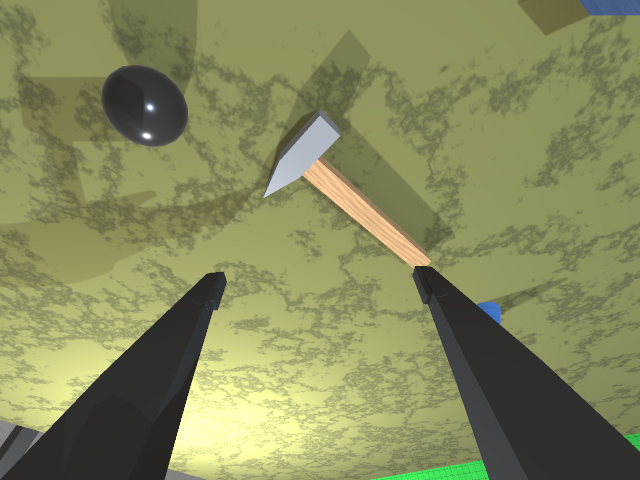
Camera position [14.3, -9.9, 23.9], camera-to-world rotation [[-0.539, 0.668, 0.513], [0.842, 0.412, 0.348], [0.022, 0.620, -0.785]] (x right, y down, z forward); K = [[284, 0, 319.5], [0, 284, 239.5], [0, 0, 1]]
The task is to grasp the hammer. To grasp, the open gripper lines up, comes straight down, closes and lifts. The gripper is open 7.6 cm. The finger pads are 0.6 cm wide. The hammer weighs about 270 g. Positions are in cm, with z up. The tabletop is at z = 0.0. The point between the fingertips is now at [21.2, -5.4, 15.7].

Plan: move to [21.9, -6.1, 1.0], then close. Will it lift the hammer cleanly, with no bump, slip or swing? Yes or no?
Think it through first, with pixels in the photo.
Open fingertips: [256, 148] and [349, 146]
Their height above the table: 1.0 cm
Way in: clear.
The fingers overlap it by 1.1 cm from their tips.
Width at the pads: 3.4 cm
Once gripped, the pads press on it about 20° from head-on.
Weight: about 270 g
Center of mass: [311, 161], 1.3 cm horizontally from the middle of where it's gripped
The pads can hold that.
Answer: Yes

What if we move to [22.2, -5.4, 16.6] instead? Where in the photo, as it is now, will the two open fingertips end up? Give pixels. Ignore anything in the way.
[210, 307] and [400, 301]

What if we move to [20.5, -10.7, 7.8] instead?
[171, 127] and [310, 123]
